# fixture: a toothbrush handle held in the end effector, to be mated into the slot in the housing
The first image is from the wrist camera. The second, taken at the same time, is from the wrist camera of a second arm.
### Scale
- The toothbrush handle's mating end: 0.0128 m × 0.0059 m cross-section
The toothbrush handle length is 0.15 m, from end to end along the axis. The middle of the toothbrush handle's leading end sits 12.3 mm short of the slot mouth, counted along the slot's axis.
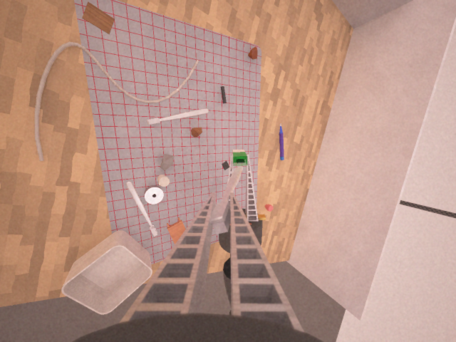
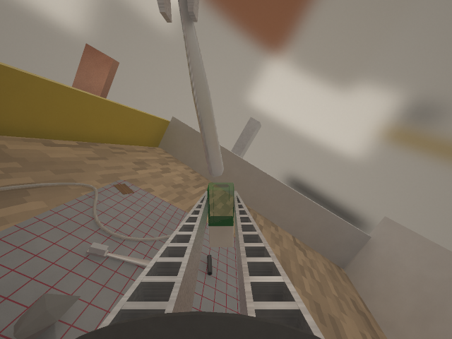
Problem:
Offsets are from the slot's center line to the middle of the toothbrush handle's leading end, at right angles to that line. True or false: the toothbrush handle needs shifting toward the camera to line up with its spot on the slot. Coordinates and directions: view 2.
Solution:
False

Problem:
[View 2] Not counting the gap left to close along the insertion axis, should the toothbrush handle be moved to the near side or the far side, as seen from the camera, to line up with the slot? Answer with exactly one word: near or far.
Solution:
far

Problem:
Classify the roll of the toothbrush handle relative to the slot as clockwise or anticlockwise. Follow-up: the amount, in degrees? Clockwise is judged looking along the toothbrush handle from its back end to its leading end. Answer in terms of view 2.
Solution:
Hard to tell from this view: probably between 5.0° clockwise and 25.0° anticlockwise. I'd look again from closer, or from another side.

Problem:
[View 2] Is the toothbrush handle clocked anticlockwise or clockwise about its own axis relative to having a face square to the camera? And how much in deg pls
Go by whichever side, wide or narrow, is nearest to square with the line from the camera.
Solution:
Unclear from this view: somewhere between 14.0° clockwise and 17.0° anticlockwise. A closer look or another angle would help.

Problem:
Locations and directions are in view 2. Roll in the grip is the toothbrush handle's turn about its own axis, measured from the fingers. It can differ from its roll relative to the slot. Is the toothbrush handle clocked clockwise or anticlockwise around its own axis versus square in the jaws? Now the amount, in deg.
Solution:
Unclear from this view: somewhere between 10.0° anticlockwise and 41.0° anticlockwise. I'd look again from closer, or from another side.

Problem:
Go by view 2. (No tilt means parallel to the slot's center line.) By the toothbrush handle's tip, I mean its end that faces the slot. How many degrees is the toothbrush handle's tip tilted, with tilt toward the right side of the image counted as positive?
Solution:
9.5°

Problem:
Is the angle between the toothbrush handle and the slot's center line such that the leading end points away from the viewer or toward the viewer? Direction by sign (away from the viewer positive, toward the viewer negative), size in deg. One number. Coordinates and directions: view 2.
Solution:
-2.5

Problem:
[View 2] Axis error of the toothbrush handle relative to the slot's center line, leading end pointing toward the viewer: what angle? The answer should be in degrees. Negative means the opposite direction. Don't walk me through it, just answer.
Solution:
2.5
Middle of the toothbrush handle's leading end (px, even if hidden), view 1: (239,167)
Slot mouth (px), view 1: (240,161)
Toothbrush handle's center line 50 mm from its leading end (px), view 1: (235,177)
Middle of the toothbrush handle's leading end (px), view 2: (217,175)
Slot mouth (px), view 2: (220,185)
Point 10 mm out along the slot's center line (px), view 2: (220,175)
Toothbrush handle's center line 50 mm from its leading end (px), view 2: (204,111)
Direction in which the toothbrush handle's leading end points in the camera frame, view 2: [0.17, 0.95, 0.27]
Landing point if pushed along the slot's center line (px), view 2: (217,189)
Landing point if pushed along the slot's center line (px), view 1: (238,165)
